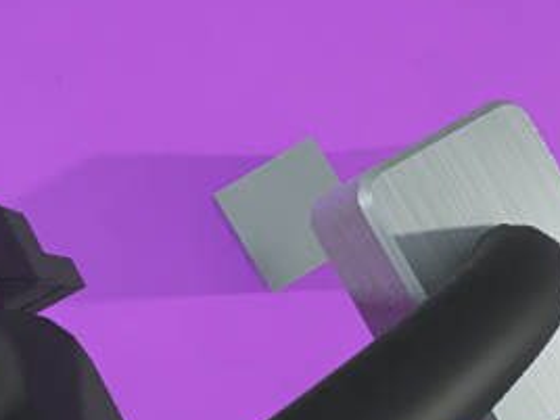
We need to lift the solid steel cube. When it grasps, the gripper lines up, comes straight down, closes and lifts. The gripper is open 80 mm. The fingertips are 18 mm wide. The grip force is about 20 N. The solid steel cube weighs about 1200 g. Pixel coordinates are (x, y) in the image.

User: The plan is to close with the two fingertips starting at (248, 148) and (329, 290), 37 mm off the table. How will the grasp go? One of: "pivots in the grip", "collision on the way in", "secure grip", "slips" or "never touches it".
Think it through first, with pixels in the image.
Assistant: Way in: clear.
The fingers overlap it by 17 mm from their tips.
Width at the pads: 54 mm
Once gripped, the pads press on it head-on.
Weight: about 1200 g
Center of mass: (286, 218), 1 mm horizontally from the middle of where it's gripped
The pads can hold that.
Answer: secure grip
